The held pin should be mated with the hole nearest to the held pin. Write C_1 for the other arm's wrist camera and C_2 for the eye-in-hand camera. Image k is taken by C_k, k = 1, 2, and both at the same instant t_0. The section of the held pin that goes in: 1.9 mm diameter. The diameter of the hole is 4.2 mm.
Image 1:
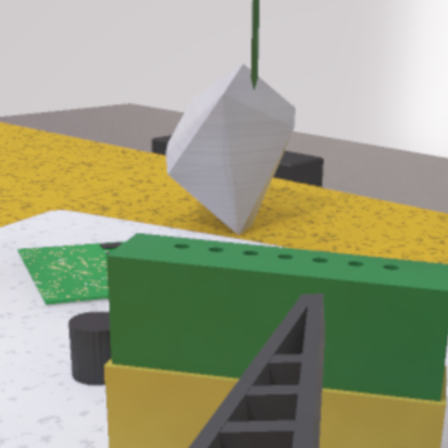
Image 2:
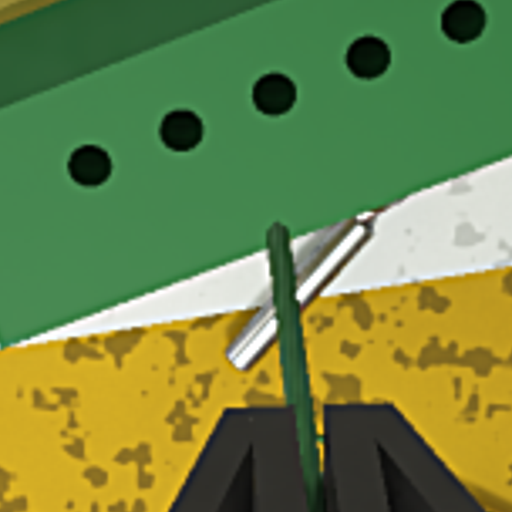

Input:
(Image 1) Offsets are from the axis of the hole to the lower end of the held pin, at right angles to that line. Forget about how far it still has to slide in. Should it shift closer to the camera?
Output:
Yes
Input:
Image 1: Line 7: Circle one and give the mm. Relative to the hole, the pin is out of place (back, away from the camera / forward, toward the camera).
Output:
Back, away from the camera, 2.8 mm
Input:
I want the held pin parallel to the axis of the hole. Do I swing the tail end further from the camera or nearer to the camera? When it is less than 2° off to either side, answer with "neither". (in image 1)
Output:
neither
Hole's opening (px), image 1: (250, 253)
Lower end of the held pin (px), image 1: (254, 90)
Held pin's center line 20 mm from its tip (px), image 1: (256, 2)
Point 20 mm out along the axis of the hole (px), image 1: (252, 177)
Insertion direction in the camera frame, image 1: [-0.07, 0.91, 0.41]
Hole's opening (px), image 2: (274, 94)
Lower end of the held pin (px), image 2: (276, 222)
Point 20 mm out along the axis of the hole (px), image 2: (284, 164)
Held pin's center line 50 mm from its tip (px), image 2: (310, 493)
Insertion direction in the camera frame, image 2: [0.01, -0.47, 0.88]
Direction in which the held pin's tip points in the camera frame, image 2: [0.01, -0.47, 0.88]
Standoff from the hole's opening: 41.1 mm
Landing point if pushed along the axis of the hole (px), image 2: (257, 70)
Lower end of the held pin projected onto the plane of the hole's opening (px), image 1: (250, 250)
